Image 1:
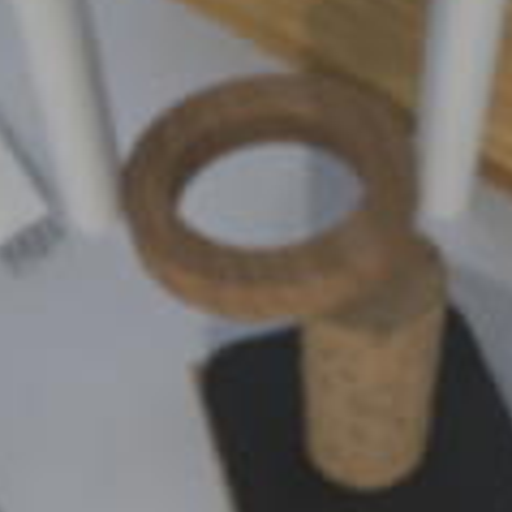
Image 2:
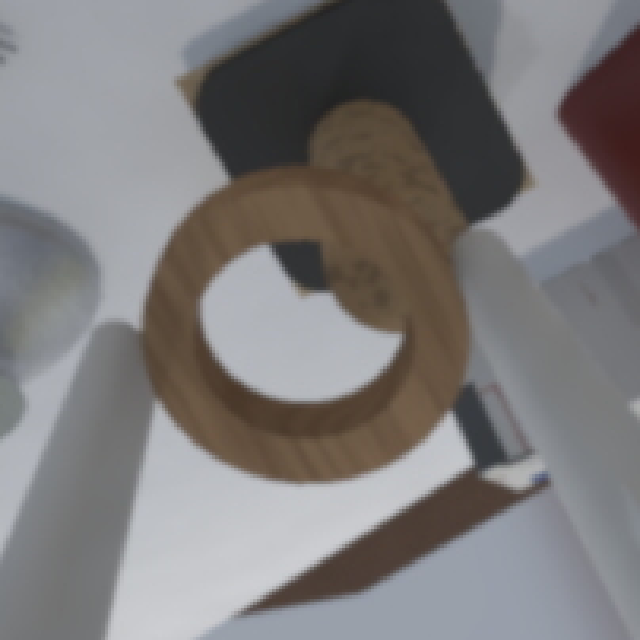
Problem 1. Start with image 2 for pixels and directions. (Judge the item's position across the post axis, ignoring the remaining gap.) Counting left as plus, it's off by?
14.8 mm
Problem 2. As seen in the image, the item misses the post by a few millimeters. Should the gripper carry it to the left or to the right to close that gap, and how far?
To the right, 14.8 mm
